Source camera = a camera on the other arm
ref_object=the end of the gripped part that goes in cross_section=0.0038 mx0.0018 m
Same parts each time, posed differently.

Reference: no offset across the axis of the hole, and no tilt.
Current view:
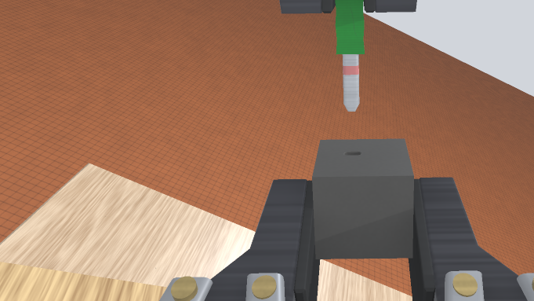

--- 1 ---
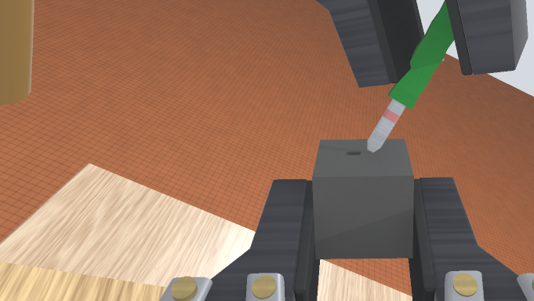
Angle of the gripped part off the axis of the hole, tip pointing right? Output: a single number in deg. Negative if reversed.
-31
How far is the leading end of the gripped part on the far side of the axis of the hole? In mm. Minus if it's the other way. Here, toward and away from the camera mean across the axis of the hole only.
0.1
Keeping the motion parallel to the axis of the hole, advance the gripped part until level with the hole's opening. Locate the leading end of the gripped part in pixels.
(370, 152)
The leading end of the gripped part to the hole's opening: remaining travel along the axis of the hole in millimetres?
0.6 mm

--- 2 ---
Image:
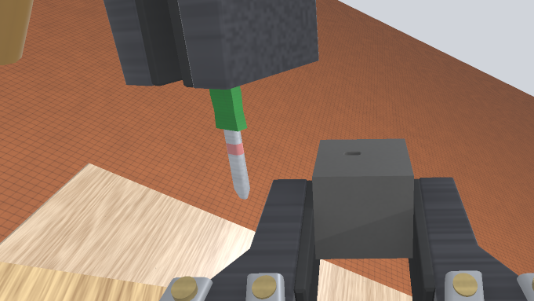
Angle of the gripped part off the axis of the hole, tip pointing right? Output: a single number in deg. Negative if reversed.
5
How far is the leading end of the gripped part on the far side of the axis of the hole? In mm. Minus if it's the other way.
-22.1
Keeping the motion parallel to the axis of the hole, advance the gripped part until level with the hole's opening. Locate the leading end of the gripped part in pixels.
(244, 207)
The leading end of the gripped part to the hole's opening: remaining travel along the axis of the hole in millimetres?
2.0 mm

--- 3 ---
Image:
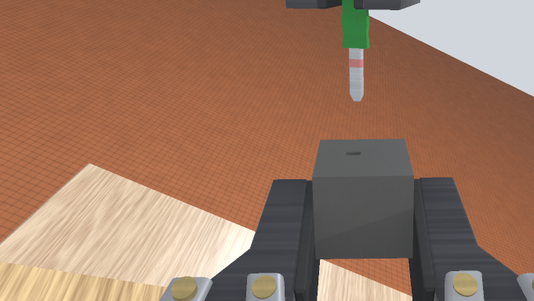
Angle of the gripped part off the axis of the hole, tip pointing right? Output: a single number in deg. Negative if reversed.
0
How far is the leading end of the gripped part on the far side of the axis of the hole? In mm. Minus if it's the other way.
9.7
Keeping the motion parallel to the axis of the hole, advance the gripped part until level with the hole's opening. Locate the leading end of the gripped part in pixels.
(357, 138)
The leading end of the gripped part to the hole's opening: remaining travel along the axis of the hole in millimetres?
10.7 mm

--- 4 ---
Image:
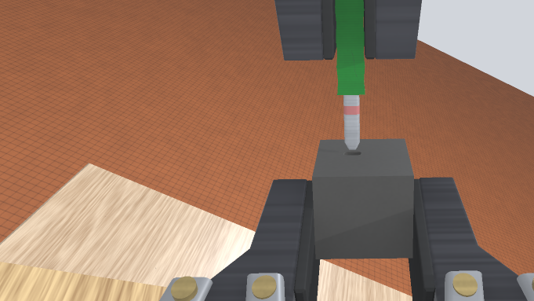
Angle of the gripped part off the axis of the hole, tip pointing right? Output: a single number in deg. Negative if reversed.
0
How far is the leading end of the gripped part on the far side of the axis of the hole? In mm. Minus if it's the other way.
0.0
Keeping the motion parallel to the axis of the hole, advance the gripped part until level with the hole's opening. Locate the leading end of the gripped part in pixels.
(352, 153)
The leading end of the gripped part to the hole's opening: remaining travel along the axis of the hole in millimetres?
1.2 mm

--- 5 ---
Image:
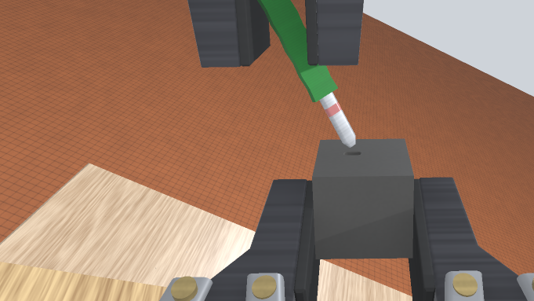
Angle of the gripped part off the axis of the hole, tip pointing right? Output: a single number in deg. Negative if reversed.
26
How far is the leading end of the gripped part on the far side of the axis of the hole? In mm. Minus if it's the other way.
-1.2
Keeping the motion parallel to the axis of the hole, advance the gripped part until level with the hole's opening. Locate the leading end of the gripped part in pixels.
(352, 155)
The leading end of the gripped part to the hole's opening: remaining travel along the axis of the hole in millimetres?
2.6 mm

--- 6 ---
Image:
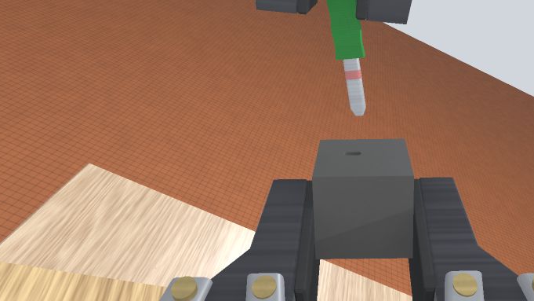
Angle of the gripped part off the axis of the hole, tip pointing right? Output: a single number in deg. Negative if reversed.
7
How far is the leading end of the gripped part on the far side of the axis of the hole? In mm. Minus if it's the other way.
-1.1
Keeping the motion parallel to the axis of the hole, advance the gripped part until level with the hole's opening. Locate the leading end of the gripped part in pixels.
(360, 155)
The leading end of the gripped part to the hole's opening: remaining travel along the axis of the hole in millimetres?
10.4 mm

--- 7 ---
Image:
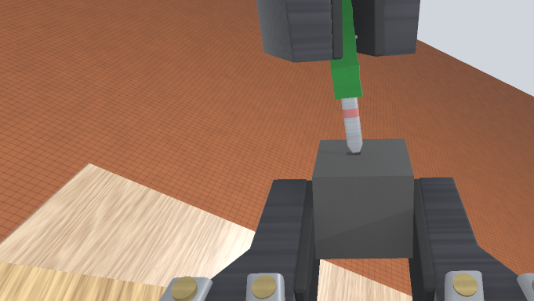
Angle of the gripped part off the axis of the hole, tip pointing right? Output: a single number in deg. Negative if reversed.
6
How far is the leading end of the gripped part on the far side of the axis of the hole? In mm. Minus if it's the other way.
-1.1
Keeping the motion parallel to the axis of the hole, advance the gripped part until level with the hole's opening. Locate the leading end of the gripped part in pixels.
(355, 155)
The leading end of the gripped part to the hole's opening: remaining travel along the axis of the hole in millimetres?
0.9 mm
